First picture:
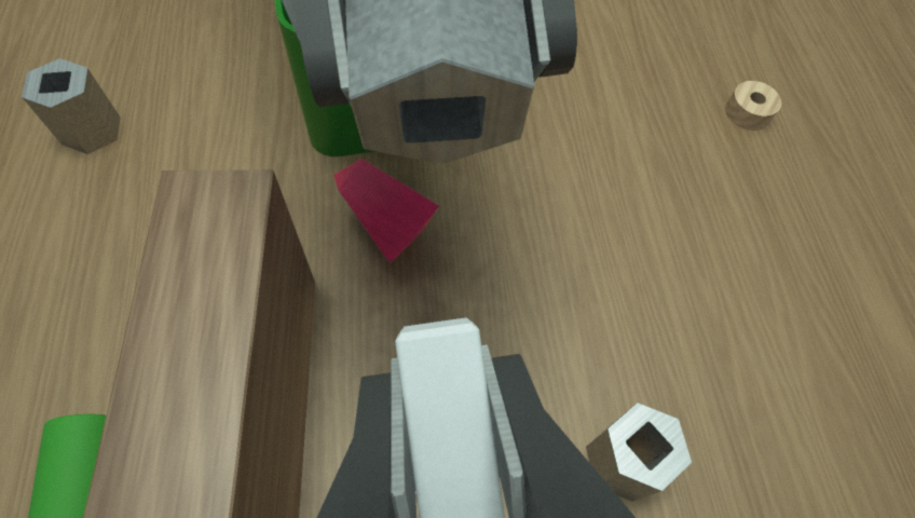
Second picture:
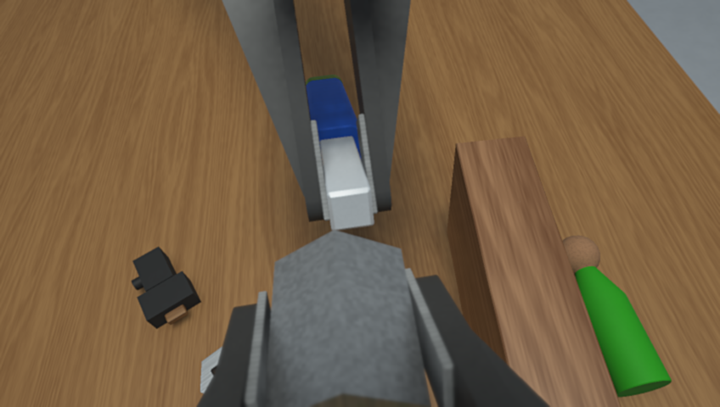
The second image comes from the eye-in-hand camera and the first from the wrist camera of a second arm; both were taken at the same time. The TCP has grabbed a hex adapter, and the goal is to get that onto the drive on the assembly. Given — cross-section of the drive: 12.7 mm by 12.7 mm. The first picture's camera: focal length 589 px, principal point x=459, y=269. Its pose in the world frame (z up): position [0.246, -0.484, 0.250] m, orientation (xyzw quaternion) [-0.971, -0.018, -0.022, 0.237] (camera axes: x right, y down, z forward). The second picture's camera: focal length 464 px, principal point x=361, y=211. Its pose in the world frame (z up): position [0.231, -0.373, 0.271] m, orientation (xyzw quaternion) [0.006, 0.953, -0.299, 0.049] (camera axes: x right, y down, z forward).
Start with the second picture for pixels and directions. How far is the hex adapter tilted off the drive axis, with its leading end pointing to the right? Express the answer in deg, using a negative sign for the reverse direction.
4

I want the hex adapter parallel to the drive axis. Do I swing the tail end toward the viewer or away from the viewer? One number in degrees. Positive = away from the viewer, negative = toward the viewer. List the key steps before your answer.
If it were straight, the hex adapter would be seen about 35° from end-on
It's seen about 51° from end-on
Its tail end leans 51 - 35 = 16° away from the viewer, so its leading end points toward the viewer
=> -16

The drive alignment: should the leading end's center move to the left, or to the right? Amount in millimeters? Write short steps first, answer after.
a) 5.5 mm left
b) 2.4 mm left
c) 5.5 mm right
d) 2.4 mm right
Leading end at x=341, y=277, drive at x=351, y=211
Gap along the axis ≈ 31.9 mm
Pushed straight on, it lands at x=332, y=212
Its miss has a component of 19.1 px to the left
Scale that way ≈ 3.49 px/mm
Offset = 19.1 / 3.49 = 5.5 mm
=> c

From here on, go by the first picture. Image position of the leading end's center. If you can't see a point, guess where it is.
x=442, y=121

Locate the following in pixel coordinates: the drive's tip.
x=435, y=324

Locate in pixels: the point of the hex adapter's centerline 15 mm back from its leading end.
x=435, y=40

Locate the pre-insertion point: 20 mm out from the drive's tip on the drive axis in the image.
x=418, y=200

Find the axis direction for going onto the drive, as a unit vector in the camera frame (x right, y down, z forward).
[0.14, 0.99, 0.00]

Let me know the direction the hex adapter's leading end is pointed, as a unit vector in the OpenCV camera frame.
[0.08, 0.96, -0.27]

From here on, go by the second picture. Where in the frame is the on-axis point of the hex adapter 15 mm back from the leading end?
x=345, y=335

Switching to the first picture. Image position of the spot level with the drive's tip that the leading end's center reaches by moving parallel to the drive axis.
x=470, y=320
